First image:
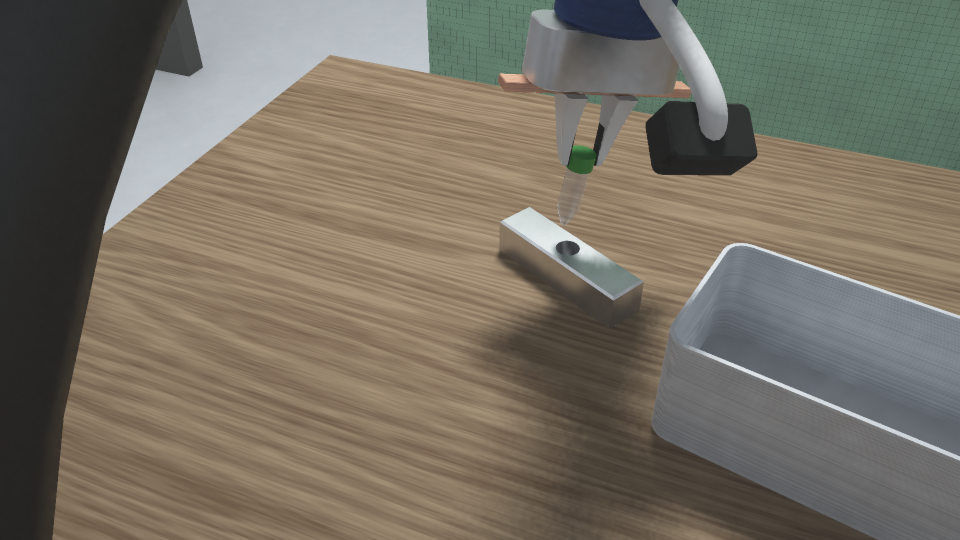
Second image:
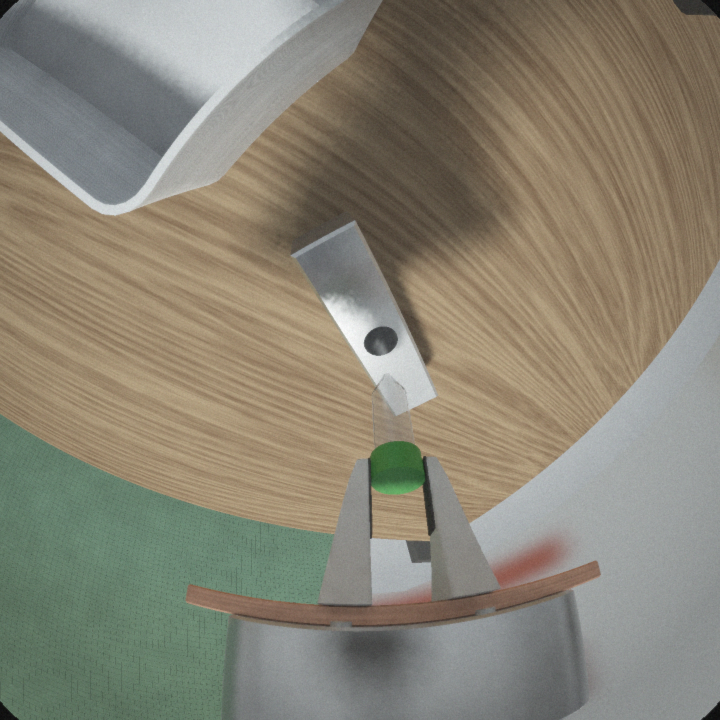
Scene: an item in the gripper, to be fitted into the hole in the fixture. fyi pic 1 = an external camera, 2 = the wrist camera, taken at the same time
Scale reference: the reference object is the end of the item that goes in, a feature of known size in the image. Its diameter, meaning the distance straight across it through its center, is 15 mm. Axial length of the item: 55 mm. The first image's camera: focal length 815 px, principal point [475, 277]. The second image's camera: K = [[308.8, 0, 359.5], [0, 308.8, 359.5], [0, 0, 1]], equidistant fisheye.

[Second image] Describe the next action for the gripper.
Swing the item's rear end 9° right and 4° to the far side, pivoting on its tip. Move the item 3.3 mm right and 10.2 mm to the near side. Then guide it straight in.
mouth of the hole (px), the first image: [567, 248]
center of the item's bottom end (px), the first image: [563, 223]
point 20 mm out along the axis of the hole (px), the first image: [569, 224]
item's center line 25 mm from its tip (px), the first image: [571, 192]
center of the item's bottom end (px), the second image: [386, 376]
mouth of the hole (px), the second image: [380, 341]
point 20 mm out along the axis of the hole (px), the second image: [391, 367]
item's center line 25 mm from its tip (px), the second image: [391, 415]
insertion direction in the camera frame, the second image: [-0.17, -0.59, 0.79]
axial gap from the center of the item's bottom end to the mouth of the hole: 12.7 mm
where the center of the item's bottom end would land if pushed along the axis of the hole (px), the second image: [380, 359]
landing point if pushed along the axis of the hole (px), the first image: [562, 238]
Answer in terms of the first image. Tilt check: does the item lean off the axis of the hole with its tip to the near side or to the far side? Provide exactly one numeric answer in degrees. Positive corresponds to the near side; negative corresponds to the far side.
3
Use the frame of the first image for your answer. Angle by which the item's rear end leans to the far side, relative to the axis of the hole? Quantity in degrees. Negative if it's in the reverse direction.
3
